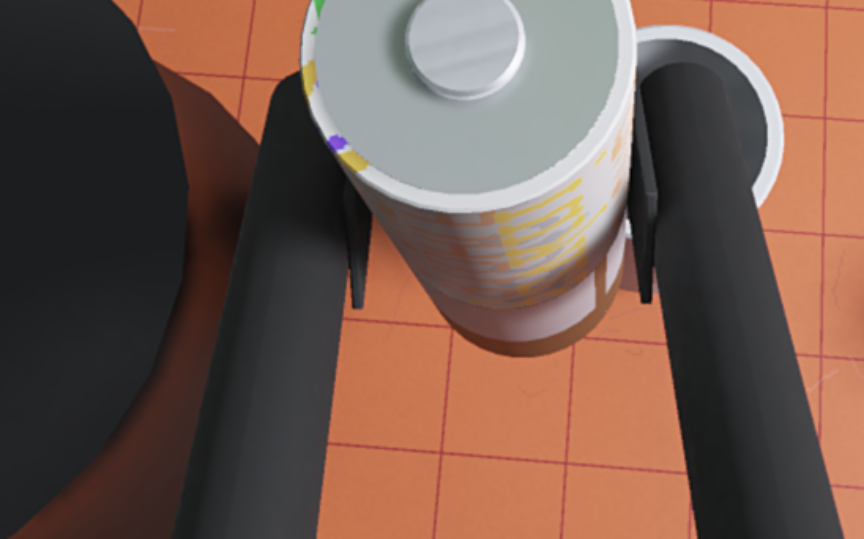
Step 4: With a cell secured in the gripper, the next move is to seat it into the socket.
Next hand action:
Swing the cell's tail end 2 degrees to the right, pivoting on its bottom. Shift the cell 16.2 mm to the right and 14.8 mm toward the top of the picture. Then slide it straight in.
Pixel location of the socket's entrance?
(668, 132)
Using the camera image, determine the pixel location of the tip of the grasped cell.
(523, 257)
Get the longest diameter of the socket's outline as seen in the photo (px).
199 px
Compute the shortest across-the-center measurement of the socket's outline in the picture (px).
189 px
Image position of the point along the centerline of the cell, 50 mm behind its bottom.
(489, 131)
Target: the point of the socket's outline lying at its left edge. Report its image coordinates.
(570, 132)
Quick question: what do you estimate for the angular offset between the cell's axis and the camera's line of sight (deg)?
11 degrees
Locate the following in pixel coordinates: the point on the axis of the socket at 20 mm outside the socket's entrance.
(684, 81)
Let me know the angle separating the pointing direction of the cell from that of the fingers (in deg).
49 degrees
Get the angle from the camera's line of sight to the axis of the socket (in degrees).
15 degrees
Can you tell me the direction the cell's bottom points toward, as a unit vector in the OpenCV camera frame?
[0.07, 0.32, 0.95]
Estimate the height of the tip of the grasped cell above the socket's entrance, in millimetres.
4.9 mm
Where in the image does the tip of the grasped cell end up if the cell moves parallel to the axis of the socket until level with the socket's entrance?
(524, 265)
